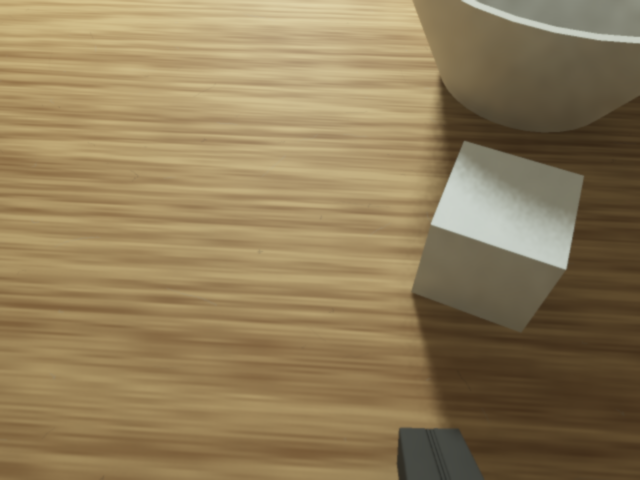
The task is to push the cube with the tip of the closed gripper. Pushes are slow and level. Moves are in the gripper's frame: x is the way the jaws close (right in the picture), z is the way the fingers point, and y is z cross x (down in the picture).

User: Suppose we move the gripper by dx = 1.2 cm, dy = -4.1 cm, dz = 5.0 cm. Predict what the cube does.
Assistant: It slides, and turns clockwise by about 20° (seen from above).
